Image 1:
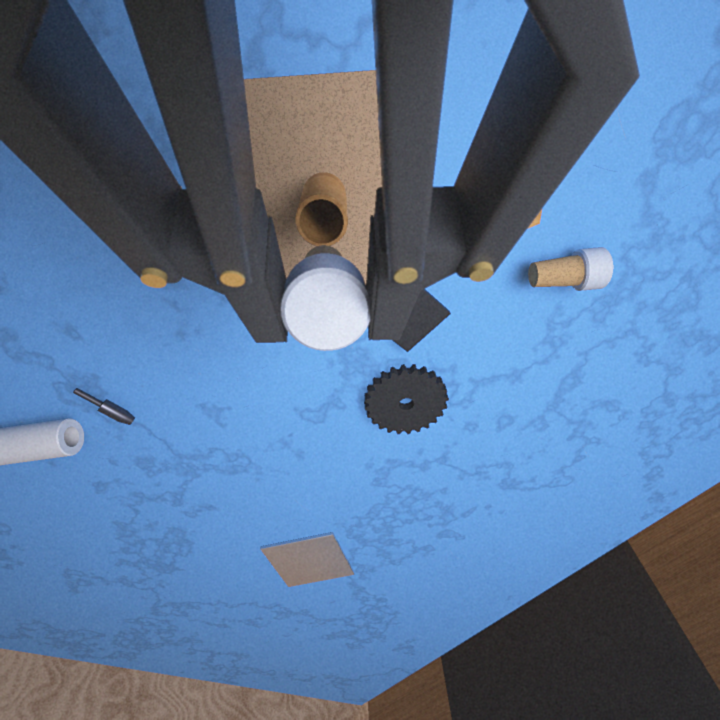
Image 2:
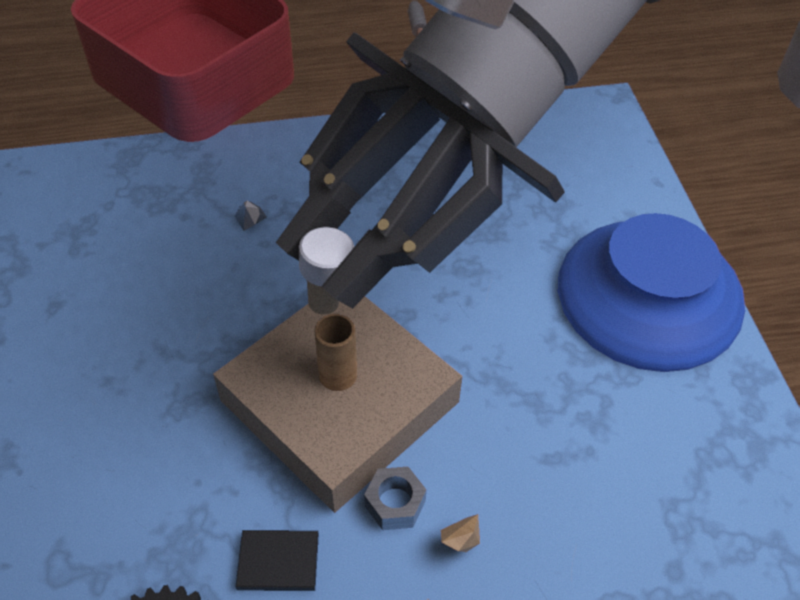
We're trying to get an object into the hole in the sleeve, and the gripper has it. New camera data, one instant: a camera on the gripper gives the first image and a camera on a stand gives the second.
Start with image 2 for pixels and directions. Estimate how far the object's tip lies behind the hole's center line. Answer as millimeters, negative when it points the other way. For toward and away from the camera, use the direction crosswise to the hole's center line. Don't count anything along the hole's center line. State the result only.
-4.5
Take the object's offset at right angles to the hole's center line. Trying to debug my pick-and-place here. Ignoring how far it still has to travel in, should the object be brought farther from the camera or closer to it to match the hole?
Farther
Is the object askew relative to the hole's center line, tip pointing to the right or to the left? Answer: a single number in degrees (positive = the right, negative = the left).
-5
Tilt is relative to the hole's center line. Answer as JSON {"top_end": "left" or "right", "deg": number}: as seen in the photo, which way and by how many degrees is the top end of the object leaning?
{"top_end": "right", "deg": 5}
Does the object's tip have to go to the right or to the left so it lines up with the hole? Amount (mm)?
4.1 mm right
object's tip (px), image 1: x=324, y=265
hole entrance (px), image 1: x=321, y=222
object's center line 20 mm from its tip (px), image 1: x=325, y=287
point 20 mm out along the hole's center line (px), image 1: x=319, y=240
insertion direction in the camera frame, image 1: [-0.04, -0.57, 0.82]
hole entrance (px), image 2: x=334, y=329
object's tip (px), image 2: x=323, y=302
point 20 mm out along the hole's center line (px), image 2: x=332, y=303
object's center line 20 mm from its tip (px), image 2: x=325, y=273
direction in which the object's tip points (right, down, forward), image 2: [-0.11, 0.62, 0.78]
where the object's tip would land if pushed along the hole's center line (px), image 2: x=326, y=338
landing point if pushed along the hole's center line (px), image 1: x=325, y=238
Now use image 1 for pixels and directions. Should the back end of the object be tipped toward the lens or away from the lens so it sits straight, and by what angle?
Away from the lens, 5°
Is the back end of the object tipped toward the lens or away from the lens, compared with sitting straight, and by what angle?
Toward the lens, 5°
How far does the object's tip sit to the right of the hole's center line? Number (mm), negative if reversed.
2.0
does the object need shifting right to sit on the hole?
no
